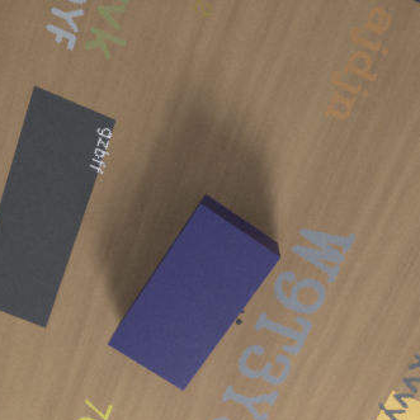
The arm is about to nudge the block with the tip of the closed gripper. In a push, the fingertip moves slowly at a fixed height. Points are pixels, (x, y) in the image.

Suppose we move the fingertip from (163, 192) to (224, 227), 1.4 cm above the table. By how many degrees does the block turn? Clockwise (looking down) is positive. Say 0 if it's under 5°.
26
